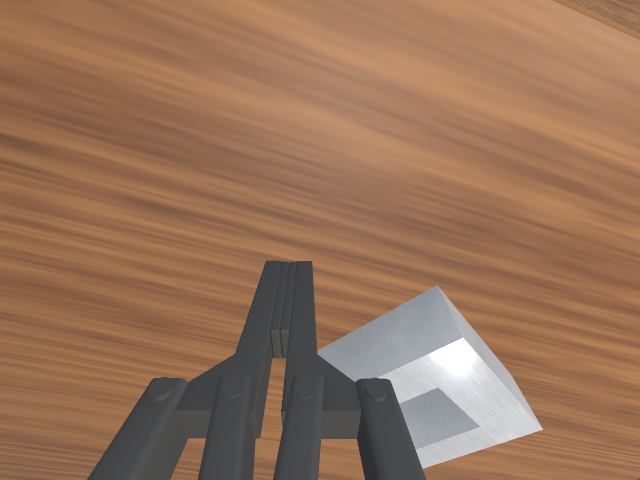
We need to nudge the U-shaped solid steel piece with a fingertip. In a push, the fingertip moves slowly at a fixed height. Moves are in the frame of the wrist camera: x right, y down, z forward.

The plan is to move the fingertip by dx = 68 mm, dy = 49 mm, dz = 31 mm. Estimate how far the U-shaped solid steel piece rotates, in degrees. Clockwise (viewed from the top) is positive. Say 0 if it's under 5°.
13

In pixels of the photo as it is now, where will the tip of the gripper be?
(442, 372)

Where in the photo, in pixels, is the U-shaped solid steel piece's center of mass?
(434, 384)
